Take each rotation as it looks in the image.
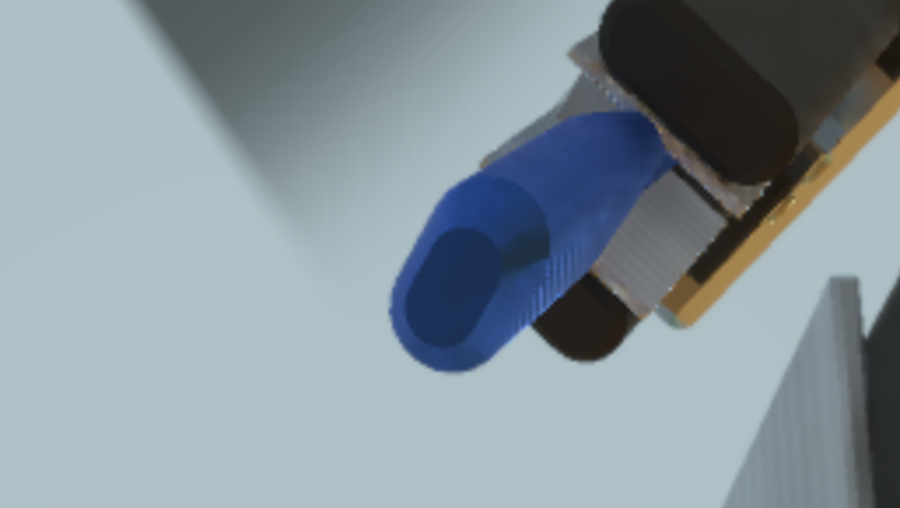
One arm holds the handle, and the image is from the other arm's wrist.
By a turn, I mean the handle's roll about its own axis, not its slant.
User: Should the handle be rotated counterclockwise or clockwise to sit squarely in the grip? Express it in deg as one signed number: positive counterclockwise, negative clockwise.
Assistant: -10
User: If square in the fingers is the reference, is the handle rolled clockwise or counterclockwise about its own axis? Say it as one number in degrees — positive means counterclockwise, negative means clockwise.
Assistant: 10
